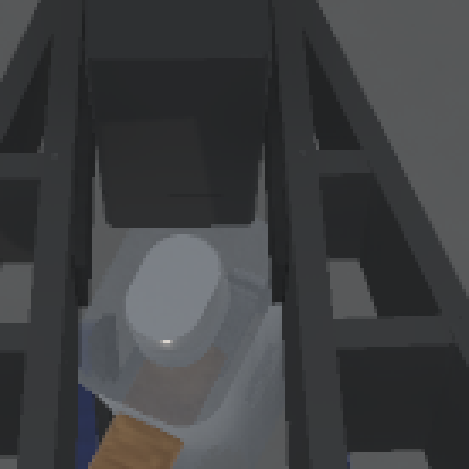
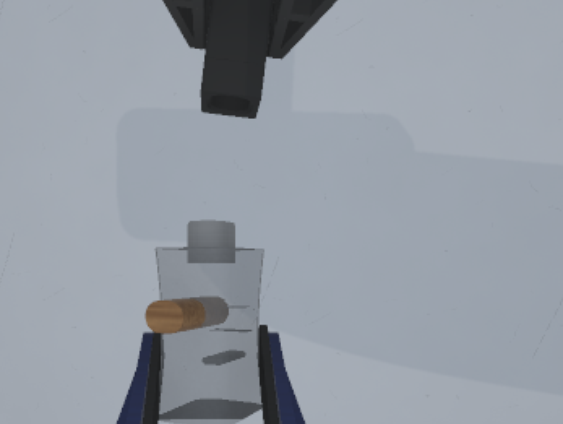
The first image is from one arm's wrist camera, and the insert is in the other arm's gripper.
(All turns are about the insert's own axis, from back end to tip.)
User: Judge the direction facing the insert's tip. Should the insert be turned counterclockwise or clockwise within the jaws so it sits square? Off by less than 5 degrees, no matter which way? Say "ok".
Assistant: Counterclockwise
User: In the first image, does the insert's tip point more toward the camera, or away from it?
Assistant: Toward
